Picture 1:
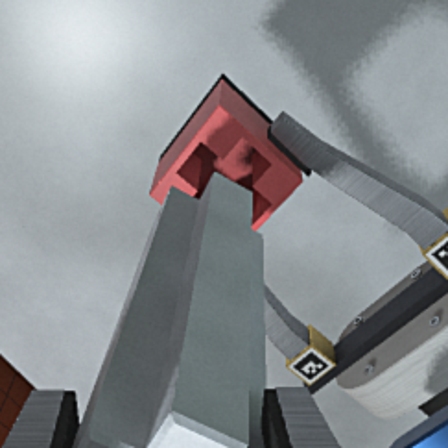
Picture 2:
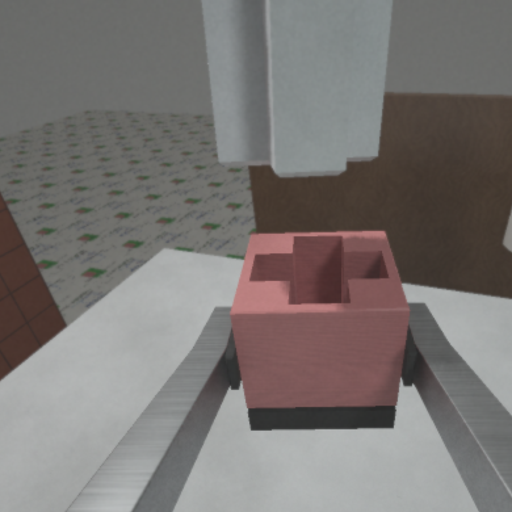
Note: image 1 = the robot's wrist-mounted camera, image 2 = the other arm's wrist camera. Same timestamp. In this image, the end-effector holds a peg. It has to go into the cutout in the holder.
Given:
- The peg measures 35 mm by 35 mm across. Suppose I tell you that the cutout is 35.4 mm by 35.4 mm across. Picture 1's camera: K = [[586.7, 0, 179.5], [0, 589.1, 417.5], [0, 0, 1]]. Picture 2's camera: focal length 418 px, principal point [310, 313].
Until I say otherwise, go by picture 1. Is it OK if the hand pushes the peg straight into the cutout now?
Not yet. Tilt the peg's back end 4° away from the camera, pivoting on its tip. Roll it 12° clockwise, as seen from its back end. Shift the peg 4.7 mm right and 2.5 mm toward the camera. Then guide it straight in.
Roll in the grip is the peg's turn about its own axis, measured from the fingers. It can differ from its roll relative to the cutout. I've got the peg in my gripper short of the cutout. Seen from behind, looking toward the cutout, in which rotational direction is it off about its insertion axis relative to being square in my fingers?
Clockwise
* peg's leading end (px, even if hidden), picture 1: [208, 227]
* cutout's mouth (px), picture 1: [224, 188]
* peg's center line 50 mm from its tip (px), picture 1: [196, 295]
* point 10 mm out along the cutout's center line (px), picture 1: [224, 199]
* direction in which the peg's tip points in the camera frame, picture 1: [0.10, -0.63, 0.77]
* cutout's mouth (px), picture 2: [318, 265]
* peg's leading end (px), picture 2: [295, 157]
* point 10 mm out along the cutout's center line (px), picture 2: [317, 230]
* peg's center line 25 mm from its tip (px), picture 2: [294, 26]
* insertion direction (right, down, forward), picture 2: [0.03, 0.80, 0.59]
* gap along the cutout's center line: 27.5 mm
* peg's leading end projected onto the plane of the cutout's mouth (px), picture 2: [300, 261]
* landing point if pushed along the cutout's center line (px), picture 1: [211, 194]
